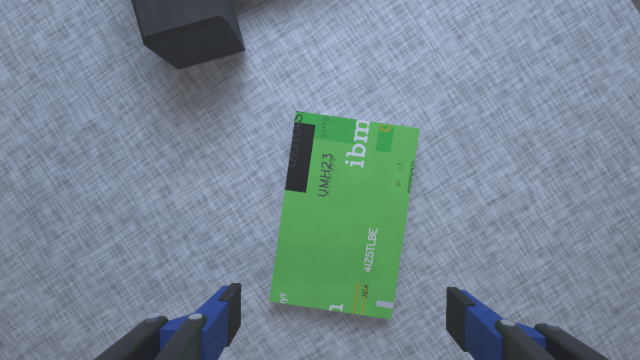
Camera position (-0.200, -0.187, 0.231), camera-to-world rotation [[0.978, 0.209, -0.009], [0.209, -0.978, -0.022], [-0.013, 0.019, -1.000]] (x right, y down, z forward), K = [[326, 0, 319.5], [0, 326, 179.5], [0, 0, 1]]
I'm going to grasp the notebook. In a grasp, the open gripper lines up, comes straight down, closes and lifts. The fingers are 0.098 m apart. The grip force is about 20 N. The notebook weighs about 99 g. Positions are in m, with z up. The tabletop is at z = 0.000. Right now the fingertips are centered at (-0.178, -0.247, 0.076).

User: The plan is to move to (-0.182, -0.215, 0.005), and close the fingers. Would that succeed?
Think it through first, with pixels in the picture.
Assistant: Open fingertips: (270, 218) and (411, 220)
Their height above the table: 0.005 m
Way in: clear.
The fingers overlap it by 0.006 m from their tips.
Width at the pads: 0.086 m
Once gripped, the pads press on it about 5° from head-on.
Weight: about 99 g
Center of mass: (343, 214), 0.004 m horizontally from the middle of where it's gripped
The pads can hold that.
Answer: Yes
